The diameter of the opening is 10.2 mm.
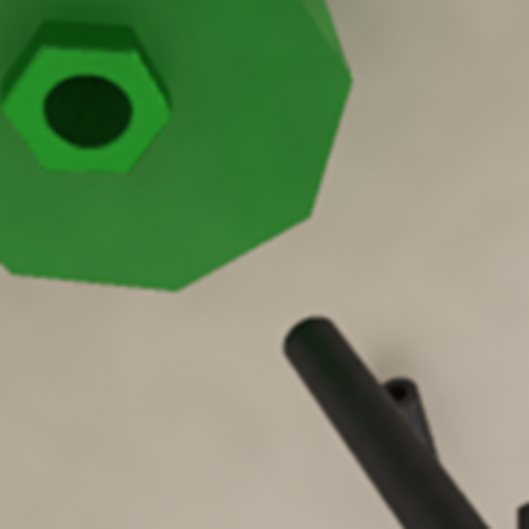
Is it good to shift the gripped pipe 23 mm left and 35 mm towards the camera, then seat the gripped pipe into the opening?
Not yet. Swing the gripped pipe's back end 14° left and 5° away from the camera, pivoting on its tip. Then make that move, and push it straight in.
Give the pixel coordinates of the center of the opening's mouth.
(88, 113)
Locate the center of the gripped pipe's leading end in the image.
(310, 341)
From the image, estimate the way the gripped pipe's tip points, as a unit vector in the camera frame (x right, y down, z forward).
[-0.47, -0.52, 0.71]
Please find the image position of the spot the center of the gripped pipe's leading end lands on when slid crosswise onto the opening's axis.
(90, 150)
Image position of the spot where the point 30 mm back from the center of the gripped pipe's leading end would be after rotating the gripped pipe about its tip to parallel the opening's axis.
(348, 503)
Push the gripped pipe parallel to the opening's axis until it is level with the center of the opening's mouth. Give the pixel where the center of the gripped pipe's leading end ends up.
(301, 303)
